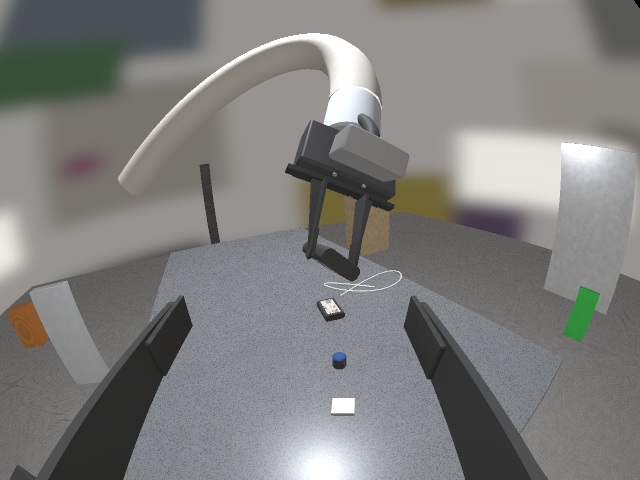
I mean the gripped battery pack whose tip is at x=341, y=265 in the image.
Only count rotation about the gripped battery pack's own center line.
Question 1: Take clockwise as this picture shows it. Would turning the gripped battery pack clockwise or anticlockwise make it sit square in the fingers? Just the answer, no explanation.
Anticlockwise

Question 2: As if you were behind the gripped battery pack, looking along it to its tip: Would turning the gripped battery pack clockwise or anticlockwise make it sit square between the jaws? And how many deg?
Clockwise, 17.4°
